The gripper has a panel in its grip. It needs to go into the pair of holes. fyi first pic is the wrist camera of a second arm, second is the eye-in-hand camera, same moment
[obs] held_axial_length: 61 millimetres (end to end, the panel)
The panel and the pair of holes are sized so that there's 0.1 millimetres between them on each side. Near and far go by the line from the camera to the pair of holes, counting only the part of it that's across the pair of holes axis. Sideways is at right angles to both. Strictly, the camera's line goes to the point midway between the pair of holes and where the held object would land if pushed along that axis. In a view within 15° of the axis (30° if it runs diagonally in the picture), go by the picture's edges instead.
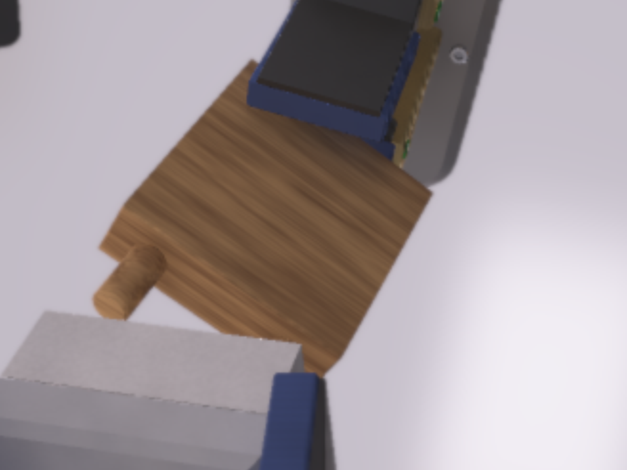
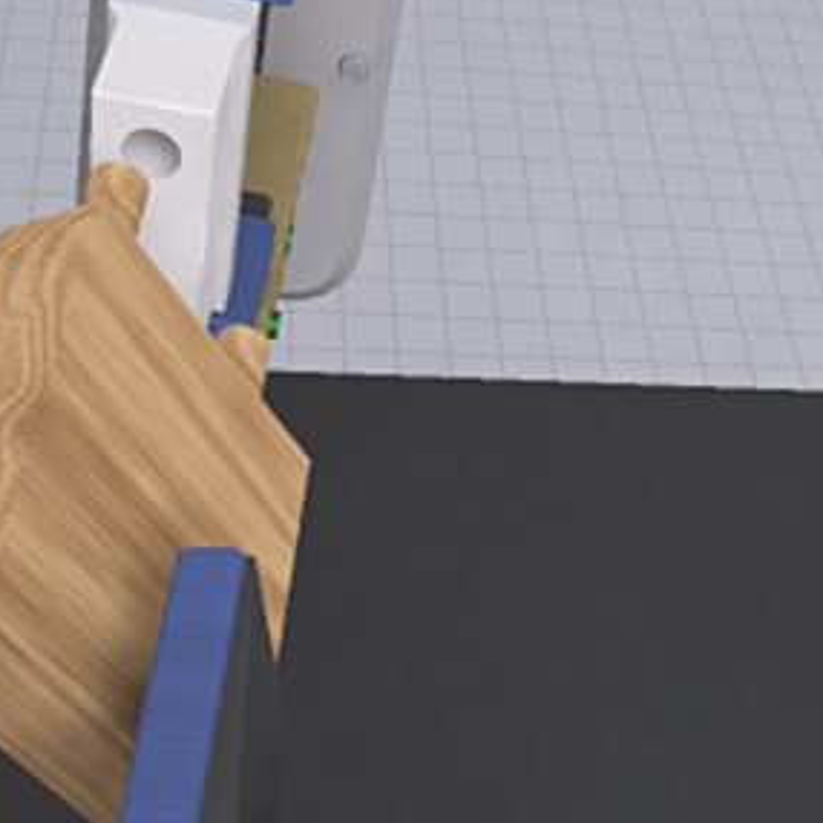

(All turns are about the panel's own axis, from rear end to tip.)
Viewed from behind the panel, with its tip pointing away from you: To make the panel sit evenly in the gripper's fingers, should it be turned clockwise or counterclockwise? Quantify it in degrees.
21° clockwise
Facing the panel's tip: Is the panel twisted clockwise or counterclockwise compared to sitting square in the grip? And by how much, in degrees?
21° clockwise
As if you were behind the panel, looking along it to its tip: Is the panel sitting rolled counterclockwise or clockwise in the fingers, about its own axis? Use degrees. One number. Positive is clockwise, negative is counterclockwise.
-21
